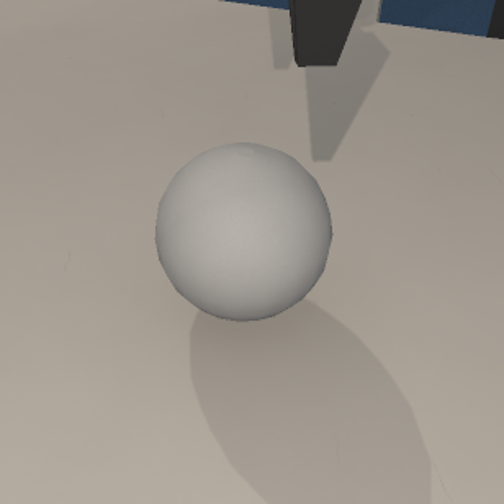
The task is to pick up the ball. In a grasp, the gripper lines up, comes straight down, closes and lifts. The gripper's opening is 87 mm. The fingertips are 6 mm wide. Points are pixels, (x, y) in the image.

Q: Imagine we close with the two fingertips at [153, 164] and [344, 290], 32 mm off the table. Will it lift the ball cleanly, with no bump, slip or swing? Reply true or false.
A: true
